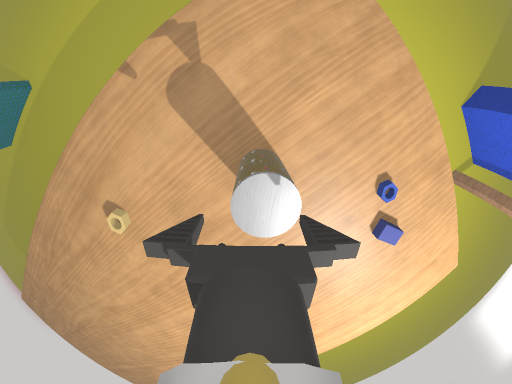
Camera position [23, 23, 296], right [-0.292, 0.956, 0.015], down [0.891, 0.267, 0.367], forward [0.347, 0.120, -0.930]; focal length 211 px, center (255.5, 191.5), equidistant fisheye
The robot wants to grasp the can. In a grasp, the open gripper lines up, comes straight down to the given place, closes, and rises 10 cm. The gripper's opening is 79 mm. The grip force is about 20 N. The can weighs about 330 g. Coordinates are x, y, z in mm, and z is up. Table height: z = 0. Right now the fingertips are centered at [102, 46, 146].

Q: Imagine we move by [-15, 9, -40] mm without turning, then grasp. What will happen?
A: It's held firmly, and lifts cleanly.

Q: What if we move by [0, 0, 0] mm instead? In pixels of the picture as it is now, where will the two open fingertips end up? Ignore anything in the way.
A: [203, 217] and [299, 218]

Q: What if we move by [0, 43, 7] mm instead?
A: [254, 236] and [345, 234]

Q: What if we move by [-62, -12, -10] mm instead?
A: [208, 138] and [310, 140]

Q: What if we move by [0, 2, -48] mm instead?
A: [215, 196] and [291, 197]
